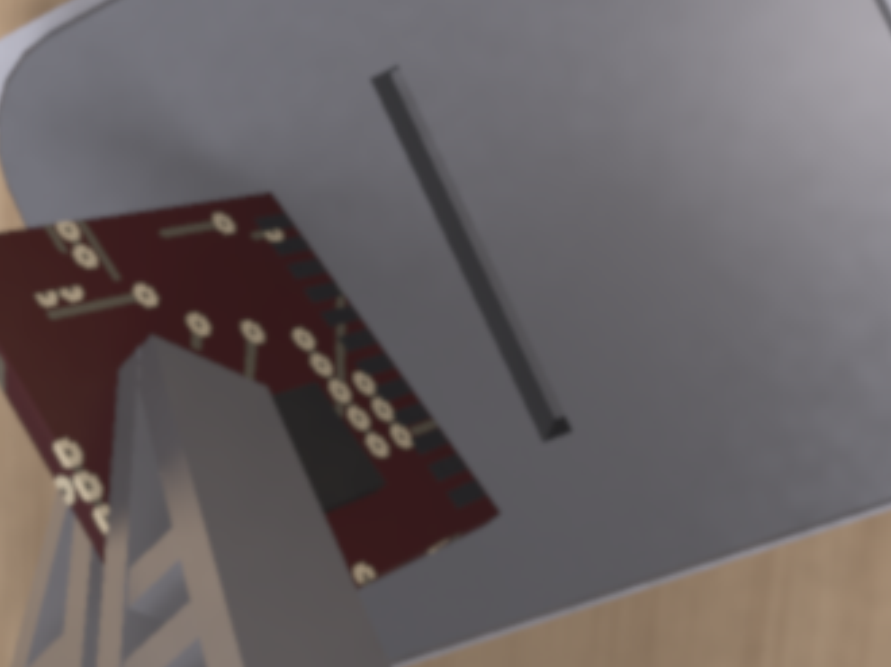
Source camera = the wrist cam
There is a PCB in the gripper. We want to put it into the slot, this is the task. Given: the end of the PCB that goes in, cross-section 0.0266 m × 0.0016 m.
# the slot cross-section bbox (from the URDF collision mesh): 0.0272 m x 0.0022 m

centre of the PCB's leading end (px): (375, 350)

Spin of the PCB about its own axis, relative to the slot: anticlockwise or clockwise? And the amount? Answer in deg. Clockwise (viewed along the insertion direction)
anticlockwise, 18°

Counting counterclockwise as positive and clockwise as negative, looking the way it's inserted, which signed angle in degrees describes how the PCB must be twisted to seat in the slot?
-18°
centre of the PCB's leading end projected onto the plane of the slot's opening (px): (388, 338)

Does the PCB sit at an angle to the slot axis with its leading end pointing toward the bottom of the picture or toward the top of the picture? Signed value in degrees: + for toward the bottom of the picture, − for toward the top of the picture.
1

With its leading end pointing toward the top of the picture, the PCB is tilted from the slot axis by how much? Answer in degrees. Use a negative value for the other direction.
-1
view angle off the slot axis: 15°

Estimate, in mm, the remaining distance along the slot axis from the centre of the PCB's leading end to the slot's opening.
Unclear from nearly end-on: probably 1 to 13 mm. A look from the side would settle it.
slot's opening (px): (470, 252)

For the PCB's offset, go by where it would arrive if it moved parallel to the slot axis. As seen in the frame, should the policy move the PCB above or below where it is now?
Above

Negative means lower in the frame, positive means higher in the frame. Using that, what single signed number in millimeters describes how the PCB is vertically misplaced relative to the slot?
-6.4 mm
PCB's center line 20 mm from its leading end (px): (180, 408)
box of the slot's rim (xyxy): [369, 64, 573, 443]
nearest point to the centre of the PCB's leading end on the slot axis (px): (459, 262)
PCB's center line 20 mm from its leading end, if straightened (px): (285, 434)

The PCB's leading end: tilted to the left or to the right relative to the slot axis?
right

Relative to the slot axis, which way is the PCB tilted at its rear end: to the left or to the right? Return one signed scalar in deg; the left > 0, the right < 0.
20
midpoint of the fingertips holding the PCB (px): (170, 403)
